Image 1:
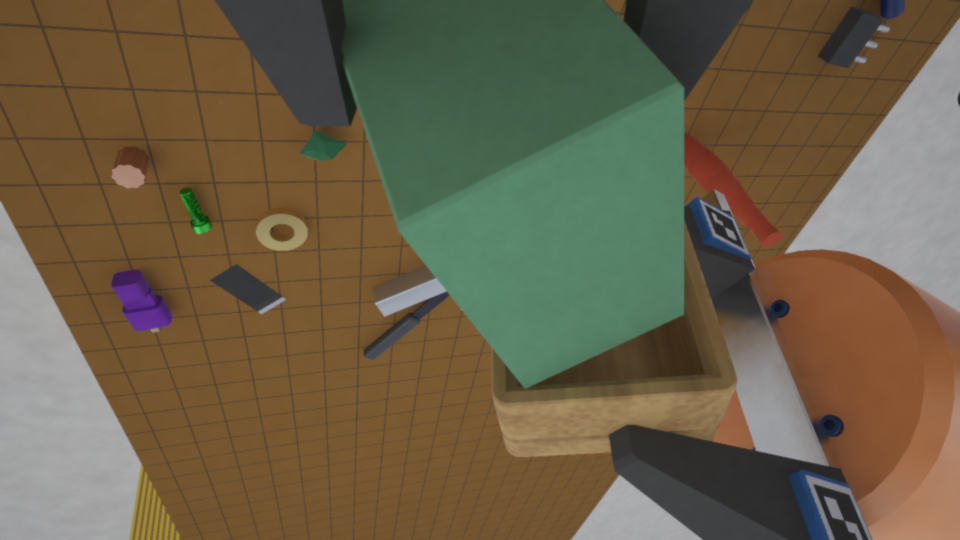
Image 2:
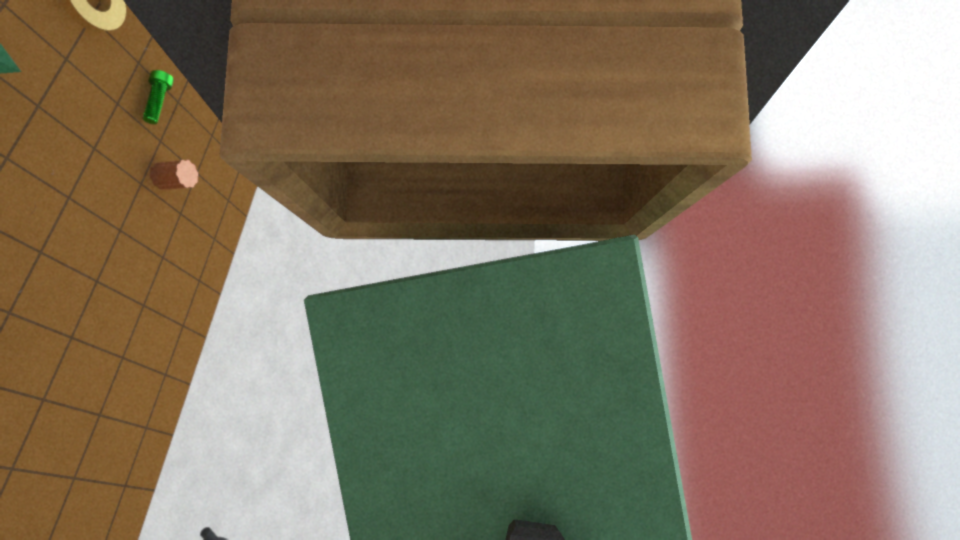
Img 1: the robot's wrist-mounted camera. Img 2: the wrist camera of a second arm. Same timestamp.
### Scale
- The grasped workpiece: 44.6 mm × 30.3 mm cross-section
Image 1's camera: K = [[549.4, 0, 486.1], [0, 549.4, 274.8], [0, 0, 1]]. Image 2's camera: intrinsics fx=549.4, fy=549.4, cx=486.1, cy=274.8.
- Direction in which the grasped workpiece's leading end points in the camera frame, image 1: [0.30, 0.47, 0.83]
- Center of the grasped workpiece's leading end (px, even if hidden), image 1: (553, 257)

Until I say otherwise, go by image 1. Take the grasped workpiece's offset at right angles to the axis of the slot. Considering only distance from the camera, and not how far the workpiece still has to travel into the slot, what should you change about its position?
Move it farther from the camera

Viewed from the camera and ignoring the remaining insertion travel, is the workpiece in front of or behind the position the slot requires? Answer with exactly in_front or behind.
in_front

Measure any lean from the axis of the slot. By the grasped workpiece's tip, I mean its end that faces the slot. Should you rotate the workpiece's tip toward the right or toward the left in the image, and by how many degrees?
Toward the left, 9°

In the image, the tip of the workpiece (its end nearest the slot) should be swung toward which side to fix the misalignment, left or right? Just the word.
left
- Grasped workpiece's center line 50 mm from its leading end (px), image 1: (472, 53)
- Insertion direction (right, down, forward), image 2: [0.01, -0.99, 0.15]
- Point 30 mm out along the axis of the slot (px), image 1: (595, 154)

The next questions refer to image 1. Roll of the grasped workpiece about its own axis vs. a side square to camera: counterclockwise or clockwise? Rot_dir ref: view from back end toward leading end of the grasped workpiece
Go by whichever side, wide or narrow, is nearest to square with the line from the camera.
Counterclockwise
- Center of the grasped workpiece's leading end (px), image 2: (486, 262)

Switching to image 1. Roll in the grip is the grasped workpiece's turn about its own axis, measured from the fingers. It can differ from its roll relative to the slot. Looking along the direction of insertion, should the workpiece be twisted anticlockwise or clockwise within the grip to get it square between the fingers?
clockwise

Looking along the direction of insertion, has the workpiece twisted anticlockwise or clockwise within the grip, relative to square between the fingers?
anticlockwise
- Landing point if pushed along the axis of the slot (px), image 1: (554, 277)
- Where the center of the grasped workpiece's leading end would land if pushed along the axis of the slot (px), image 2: (486, 222)

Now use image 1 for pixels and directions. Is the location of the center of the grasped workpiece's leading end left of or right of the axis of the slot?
Left

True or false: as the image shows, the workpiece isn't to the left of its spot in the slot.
False

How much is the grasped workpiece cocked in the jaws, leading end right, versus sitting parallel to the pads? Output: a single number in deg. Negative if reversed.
17

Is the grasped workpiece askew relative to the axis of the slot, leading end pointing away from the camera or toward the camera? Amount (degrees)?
Away, 12°

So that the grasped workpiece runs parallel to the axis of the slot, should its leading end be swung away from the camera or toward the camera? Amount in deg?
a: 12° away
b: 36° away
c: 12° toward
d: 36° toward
c
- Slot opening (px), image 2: (485, 209)
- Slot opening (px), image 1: (593, 273)
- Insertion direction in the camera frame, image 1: [0.14, 0.65, 0.75]
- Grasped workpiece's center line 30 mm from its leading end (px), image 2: (521, 453)
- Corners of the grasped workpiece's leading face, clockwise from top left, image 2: (308, 295), (399, 278), (634, 234), (628, 235)

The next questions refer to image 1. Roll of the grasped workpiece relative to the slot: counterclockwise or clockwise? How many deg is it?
Counterclockwise, 18°

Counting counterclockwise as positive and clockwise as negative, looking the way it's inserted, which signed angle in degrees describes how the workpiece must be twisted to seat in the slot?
-18°

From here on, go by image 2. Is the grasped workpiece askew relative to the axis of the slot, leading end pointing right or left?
Left

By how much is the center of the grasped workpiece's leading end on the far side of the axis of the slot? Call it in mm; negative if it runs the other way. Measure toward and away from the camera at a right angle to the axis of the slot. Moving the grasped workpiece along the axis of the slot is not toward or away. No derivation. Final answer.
8

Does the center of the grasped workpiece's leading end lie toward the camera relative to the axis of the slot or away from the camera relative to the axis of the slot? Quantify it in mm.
Away, 8 mm

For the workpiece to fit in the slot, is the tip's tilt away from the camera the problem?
No

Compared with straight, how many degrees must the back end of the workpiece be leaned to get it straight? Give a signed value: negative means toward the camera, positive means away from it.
-10°
